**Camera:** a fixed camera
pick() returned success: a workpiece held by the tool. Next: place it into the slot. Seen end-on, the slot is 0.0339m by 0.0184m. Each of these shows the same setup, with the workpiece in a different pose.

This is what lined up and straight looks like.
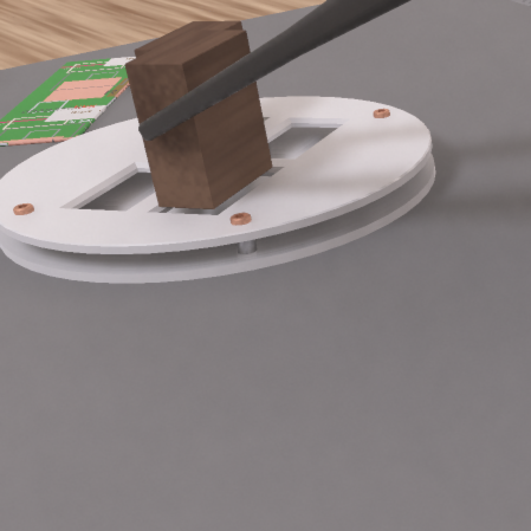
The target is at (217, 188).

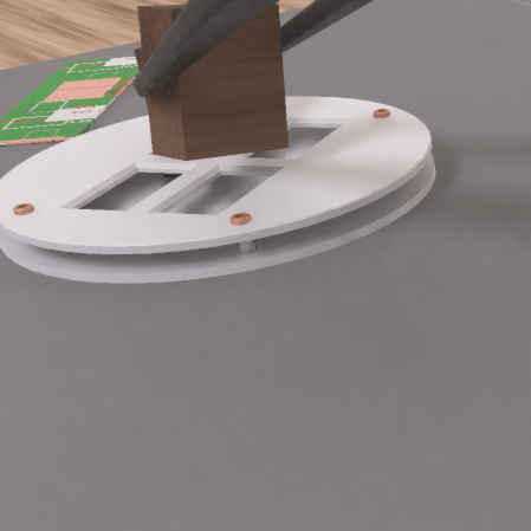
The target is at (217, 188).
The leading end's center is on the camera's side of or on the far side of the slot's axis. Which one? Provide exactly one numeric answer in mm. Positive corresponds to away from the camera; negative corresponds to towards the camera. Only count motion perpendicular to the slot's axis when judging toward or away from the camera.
5.5
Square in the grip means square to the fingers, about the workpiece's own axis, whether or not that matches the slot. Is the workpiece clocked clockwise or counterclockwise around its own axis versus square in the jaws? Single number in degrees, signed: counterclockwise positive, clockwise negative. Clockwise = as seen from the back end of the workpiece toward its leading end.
0
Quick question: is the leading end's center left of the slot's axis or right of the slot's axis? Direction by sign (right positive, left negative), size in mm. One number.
3.1
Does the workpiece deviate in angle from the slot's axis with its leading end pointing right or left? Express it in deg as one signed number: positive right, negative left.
-7
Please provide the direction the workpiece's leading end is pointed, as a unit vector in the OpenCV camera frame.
[0.00, 0.94, 0.34]

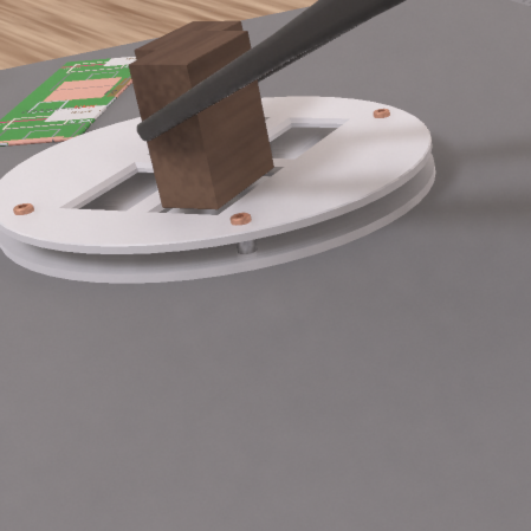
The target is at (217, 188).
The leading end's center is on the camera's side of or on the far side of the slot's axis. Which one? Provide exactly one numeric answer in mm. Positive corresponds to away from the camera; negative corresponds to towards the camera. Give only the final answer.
0.3
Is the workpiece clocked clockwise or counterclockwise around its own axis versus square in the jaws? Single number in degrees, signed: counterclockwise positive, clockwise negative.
5
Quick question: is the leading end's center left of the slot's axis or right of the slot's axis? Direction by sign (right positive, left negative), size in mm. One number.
0.6
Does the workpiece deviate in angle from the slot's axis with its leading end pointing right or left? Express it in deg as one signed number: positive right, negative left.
0
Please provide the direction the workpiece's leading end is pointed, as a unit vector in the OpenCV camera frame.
[0.08, 0.86, 0.50]

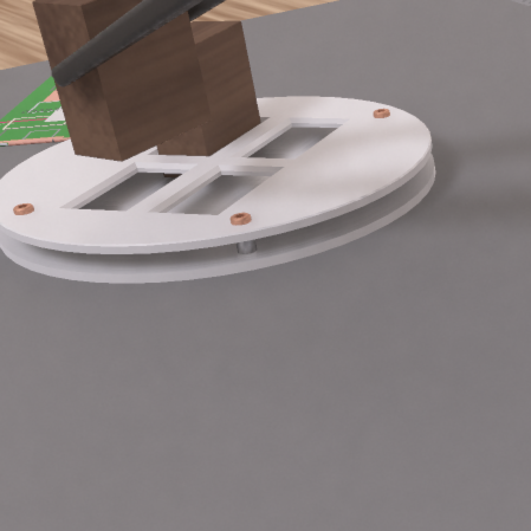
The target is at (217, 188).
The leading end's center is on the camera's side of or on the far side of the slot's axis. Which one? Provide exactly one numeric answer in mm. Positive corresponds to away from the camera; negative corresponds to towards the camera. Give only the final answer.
-8.6
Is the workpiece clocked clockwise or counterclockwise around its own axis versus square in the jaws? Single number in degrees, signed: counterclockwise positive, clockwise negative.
-13
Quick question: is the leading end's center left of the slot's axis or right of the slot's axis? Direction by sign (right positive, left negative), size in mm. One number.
-15.3
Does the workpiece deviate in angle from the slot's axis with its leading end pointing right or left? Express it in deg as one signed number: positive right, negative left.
1
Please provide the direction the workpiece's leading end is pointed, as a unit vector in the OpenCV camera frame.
[0.08, 0.85, 0.51]

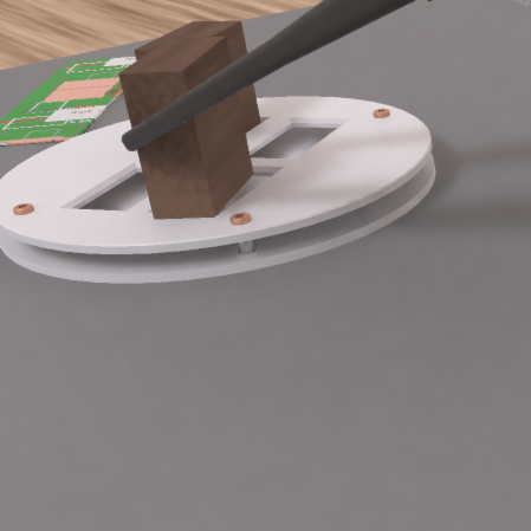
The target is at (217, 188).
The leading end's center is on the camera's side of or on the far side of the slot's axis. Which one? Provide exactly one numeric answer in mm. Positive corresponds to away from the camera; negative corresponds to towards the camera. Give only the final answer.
-5.1
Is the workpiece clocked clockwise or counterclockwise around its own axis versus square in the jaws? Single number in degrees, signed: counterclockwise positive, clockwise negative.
12
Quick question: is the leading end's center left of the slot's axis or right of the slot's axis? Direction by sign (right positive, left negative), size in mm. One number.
-3.6
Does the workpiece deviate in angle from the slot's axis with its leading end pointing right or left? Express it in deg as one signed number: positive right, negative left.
0
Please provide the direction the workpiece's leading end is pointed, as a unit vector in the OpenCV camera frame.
[0.08, 0.86, 0.50]

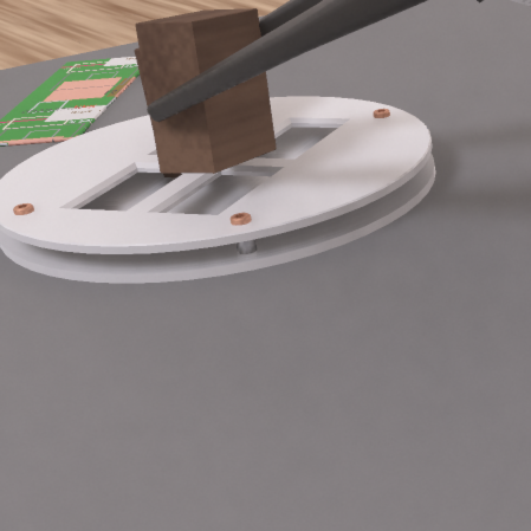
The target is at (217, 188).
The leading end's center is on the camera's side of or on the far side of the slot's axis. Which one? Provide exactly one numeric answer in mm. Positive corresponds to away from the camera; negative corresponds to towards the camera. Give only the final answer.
4.1
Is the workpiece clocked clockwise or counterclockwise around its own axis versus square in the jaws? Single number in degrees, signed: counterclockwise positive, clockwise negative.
0
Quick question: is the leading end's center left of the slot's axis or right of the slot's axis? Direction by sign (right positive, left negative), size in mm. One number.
2.1
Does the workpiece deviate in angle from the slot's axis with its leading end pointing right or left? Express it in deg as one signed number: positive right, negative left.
-3
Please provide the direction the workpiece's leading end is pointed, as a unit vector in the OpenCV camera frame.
[0.06, 0.92, 0.38]

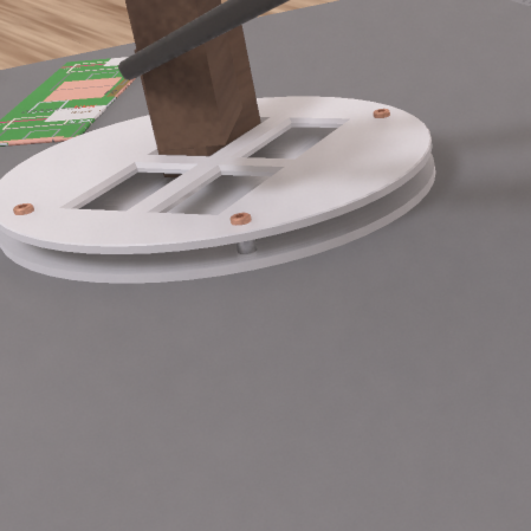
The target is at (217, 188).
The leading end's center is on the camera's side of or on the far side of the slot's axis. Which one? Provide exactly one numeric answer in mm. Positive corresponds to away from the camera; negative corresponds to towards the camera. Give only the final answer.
0.7
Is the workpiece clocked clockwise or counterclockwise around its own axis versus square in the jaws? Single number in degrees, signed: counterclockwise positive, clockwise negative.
21
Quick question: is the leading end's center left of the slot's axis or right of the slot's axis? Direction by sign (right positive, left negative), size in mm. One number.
-0.5
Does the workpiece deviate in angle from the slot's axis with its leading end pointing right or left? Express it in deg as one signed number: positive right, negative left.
0
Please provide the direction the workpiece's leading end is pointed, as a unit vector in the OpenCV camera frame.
[0.08, 0.86, 0.50]

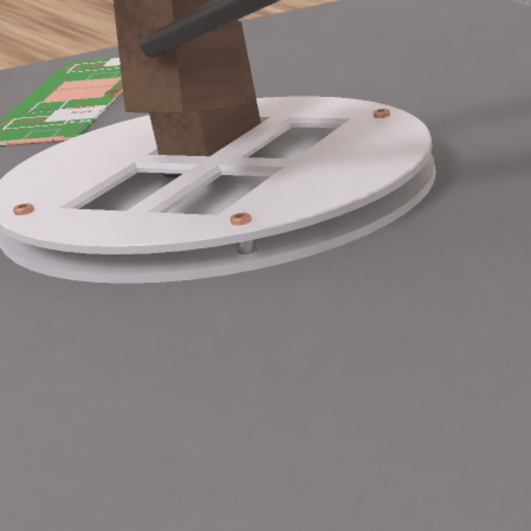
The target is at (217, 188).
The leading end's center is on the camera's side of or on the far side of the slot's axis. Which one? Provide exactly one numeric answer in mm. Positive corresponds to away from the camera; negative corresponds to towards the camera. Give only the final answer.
4.8
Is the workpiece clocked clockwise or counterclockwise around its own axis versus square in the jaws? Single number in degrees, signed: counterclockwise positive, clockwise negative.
-21
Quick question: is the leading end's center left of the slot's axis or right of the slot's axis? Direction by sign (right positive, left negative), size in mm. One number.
-3.4
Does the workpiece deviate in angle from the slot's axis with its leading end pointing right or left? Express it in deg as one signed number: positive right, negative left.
-7
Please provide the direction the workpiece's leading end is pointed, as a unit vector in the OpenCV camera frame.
[0.01, 0.95, 0.31]
